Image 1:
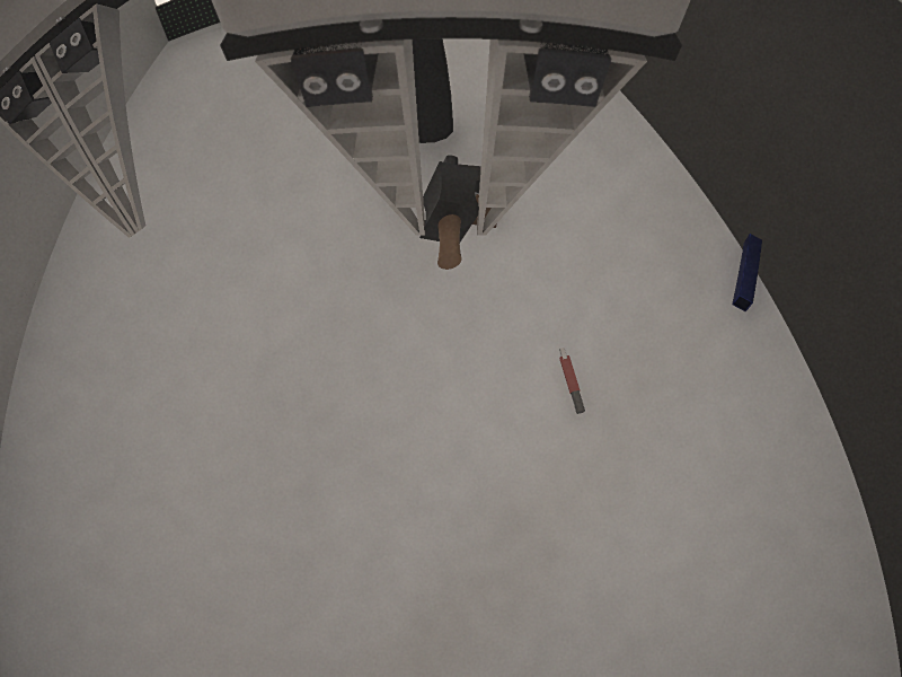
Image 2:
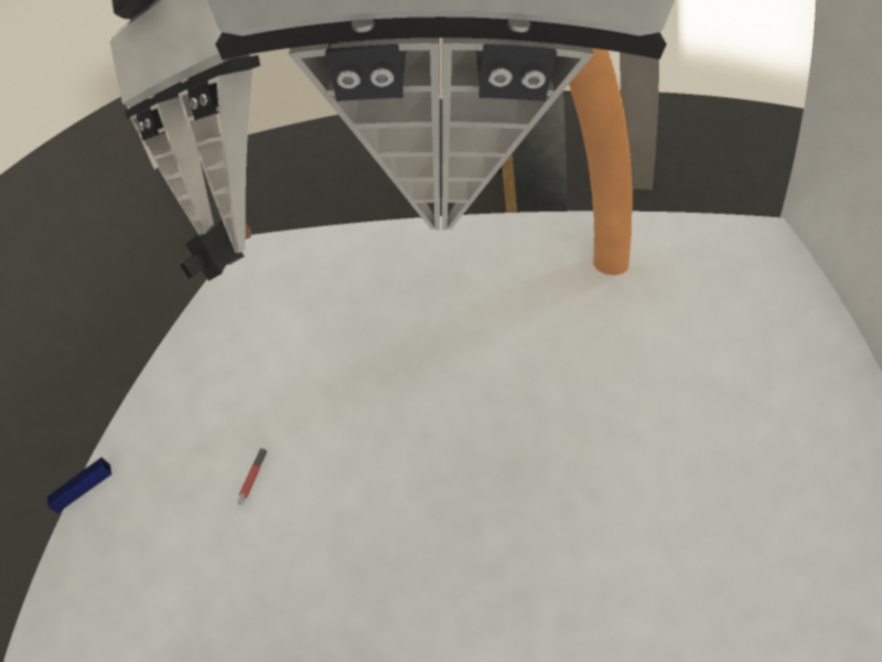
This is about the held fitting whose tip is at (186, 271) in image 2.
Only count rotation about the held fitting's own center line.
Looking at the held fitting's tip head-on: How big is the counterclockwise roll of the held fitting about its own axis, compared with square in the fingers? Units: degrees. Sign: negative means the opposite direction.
19
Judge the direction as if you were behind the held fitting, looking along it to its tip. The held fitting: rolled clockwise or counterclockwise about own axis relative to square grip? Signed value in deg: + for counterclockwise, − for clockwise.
-19
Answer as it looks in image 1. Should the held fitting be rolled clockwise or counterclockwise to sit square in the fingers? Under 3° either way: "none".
counterclockwise
